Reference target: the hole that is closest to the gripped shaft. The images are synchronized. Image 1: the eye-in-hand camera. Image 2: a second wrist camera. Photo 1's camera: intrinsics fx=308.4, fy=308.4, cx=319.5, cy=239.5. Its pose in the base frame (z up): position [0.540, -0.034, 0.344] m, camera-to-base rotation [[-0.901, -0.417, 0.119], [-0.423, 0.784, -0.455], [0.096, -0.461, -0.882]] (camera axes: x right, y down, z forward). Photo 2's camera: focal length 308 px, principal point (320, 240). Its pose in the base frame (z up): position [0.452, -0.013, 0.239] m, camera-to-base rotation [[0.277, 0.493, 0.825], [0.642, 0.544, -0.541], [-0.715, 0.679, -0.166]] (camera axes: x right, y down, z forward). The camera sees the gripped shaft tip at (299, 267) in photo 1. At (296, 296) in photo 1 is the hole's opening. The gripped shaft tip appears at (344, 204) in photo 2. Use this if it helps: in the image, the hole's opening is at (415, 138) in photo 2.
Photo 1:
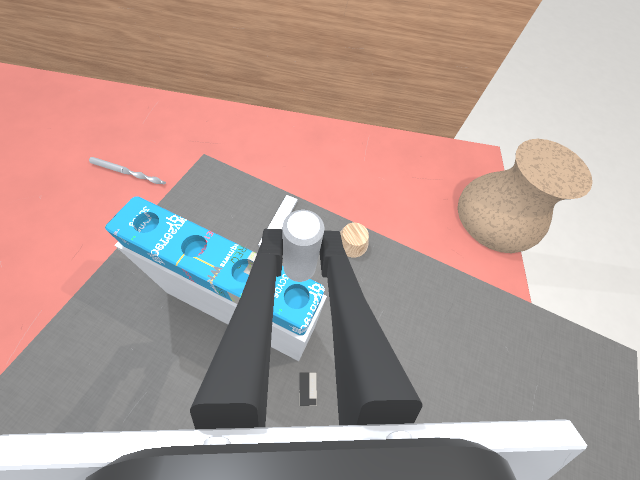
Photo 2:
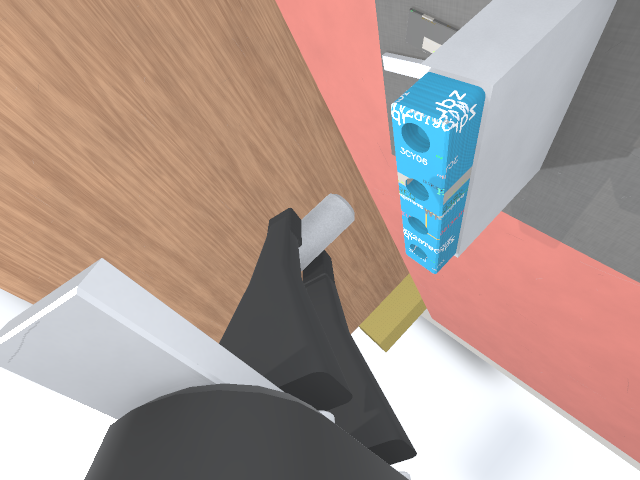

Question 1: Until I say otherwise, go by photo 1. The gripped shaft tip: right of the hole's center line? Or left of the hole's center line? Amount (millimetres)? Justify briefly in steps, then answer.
Tip at (299, 267), hole at (296, 296)
Gap along the axis ≈ 48.3 mm
Pushed straight in, it lands at (296, 296)
Its miss has a component of 0.0 px right
Scale that way ≈ 1.54 px/mm
Offset = 0.0 / 1.54 = 0.0 mm
=> 0.0 mm
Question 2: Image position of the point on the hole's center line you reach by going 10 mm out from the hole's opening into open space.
(297, 291)
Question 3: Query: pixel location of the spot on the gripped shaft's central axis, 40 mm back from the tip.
(303, 230)
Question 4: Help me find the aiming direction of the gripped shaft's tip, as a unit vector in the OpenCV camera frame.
[-0.10, 0.46, 0.88]
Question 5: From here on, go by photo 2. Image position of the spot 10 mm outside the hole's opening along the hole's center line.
(401, 151)
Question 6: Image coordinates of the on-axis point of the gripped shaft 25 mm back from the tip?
(304, 242)
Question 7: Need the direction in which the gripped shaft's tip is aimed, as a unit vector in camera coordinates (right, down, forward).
[0.71, -0.68, 0.17]
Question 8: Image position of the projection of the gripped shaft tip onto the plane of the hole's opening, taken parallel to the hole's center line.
(415, 138)
